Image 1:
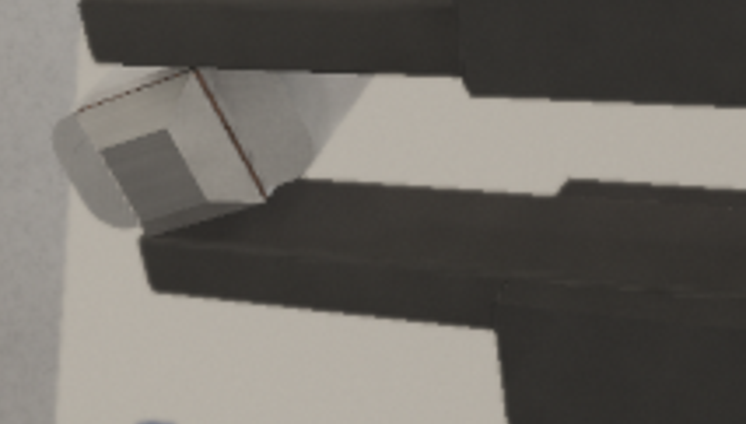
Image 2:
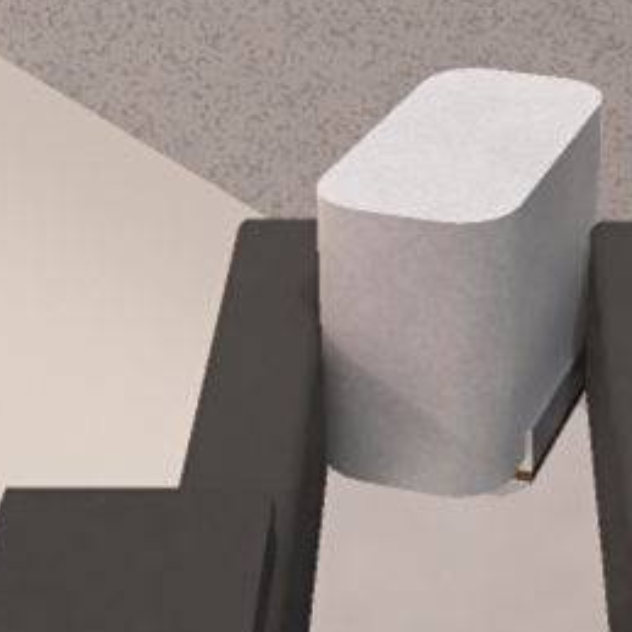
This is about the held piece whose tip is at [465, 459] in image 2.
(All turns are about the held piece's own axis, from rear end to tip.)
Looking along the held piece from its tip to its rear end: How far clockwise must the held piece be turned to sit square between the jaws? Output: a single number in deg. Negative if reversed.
+19
